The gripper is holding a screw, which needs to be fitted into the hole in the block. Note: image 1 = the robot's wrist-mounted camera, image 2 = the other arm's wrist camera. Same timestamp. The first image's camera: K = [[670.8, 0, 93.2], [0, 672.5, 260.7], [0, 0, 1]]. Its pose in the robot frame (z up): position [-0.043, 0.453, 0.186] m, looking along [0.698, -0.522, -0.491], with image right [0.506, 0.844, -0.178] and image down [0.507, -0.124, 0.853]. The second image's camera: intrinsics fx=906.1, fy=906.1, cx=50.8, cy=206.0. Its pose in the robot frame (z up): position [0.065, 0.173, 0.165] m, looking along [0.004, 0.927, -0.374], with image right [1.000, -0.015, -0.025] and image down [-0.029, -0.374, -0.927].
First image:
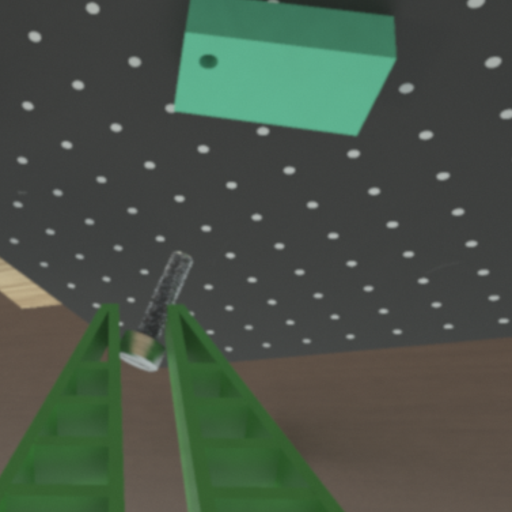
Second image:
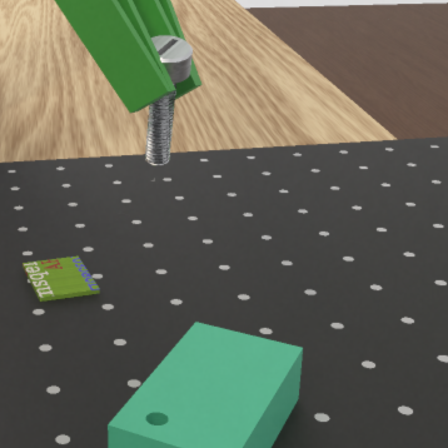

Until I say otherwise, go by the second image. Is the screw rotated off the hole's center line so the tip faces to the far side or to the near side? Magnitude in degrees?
far side, 18°

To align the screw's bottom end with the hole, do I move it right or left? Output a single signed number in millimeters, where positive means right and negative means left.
1.4
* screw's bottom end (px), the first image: (182, 256)
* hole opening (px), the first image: (208, 61)
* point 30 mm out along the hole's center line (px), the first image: (199, 132)
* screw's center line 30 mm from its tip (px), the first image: (137, 358)
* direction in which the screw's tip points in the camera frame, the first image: [0.42, -0.86, 0.29]
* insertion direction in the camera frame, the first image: [0.18, -0.85, 0.49]
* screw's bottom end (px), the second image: (157, 159)
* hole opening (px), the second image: (157, 418)
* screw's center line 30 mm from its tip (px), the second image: (166, 50)
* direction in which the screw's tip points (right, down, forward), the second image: [0.01, 0.77, 0.64]
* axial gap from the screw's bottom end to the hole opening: 74.6 mm
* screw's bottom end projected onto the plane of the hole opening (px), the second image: (152, 417)
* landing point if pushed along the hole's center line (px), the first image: (209, 58)

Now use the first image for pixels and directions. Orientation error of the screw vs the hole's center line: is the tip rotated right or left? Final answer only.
right
